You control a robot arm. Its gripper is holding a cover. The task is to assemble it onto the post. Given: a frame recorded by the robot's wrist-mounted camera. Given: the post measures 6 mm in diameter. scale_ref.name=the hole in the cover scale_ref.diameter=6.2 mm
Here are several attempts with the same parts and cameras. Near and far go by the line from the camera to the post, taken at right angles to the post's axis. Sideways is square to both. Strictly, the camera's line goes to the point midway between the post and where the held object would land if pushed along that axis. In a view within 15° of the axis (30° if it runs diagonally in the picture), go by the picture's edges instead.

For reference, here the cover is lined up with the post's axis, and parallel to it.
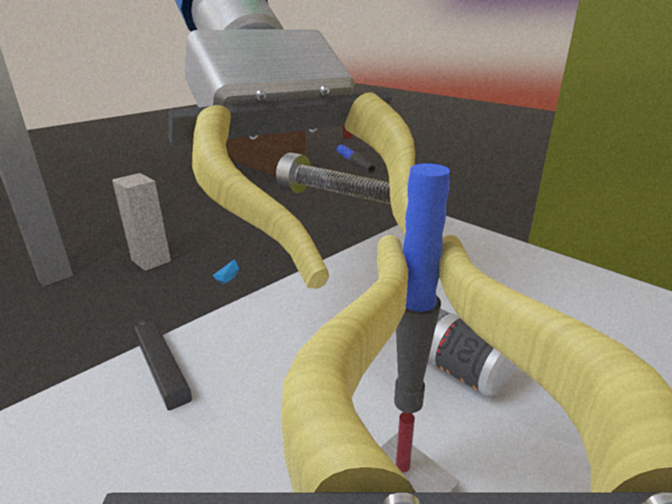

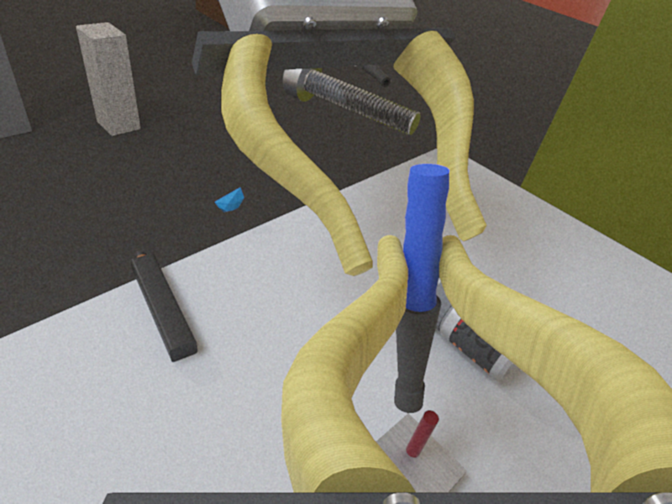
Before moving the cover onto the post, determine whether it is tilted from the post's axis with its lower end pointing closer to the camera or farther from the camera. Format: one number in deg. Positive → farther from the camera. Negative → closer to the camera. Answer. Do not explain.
-8
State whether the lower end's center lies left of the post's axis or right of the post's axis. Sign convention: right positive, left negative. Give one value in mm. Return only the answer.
-9
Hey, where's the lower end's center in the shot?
(408, 402)
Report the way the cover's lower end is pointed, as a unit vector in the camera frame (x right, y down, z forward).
[0.01, 0.88, 0.47]

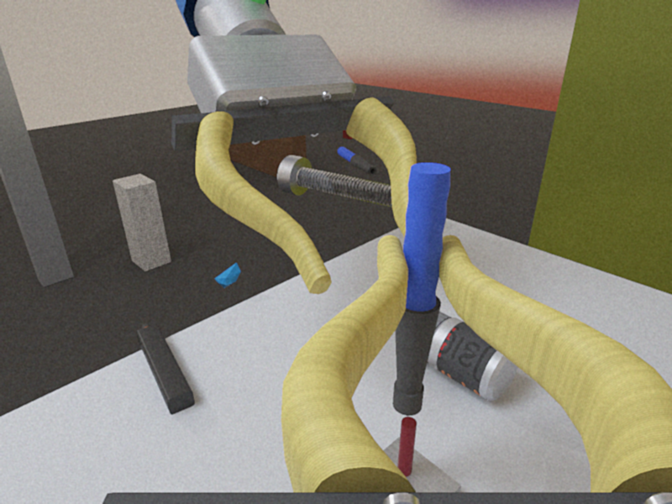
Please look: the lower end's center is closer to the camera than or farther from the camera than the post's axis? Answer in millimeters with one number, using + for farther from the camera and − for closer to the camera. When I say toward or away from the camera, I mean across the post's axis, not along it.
-2
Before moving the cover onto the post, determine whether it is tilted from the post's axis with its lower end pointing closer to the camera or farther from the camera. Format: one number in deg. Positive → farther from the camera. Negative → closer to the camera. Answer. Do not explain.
-2
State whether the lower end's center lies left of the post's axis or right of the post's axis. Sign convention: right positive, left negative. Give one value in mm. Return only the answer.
-1
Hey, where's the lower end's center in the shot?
(407, 405)
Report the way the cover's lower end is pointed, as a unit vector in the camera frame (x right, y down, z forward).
[0.00, 0.89, 0.45]

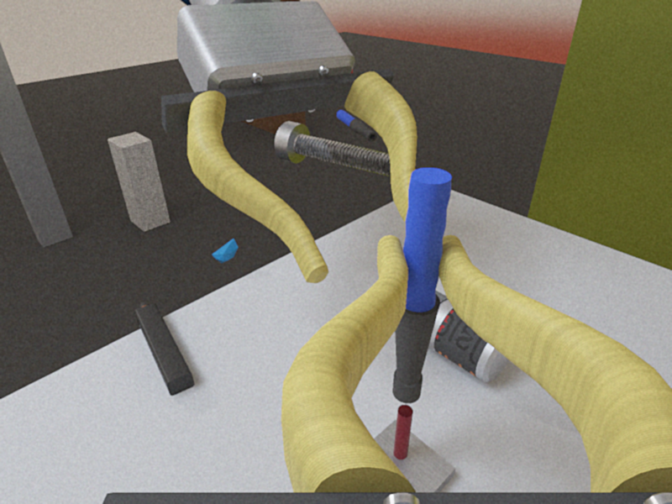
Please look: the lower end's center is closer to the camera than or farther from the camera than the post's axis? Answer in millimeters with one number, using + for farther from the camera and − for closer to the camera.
2
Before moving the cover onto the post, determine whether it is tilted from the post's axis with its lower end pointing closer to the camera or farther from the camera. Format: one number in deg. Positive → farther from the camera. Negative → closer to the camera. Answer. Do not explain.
0
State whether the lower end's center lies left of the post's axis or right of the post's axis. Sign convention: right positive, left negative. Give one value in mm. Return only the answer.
0
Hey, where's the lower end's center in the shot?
(406, 392)
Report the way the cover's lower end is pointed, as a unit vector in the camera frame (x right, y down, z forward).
[0.01, 0.84, 0.55]

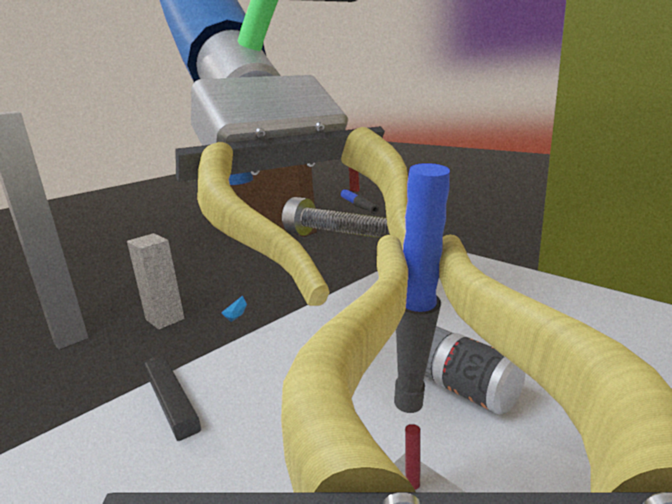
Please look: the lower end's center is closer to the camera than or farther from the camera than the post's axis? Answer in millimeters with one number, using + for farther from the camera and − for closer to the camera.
1
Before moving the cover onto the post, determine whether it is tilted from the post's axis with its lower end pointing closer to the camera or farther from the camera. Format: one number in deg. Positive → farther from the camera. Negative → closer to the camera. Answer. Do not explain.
6
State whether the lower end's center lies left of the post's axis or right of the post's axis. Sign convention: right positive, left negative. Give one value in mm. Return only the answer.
-2
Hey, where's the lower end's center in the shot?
(408, 402)
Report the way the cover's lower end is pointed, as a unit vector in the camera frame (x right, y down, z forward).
[0.01, 0.88, 0.47]

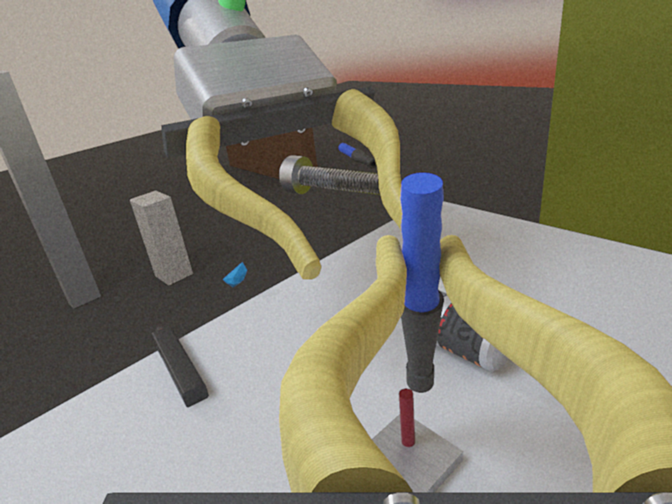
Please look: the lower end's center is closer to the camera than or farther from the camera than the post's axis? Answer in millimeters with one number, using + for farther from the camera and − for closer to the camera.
1
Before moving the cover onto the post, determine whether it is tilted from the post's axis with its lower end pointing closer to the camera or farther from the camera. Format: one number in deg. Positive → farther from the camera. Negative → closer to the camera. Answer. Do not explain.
10
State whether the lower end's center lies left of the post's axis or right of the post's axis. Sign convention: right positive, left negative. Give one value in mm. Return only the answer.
6
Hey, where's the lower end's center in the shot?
(420, 381)
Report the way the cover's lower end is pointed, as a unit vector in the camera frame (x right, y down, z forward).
[0.11, 0.78, 0.62]
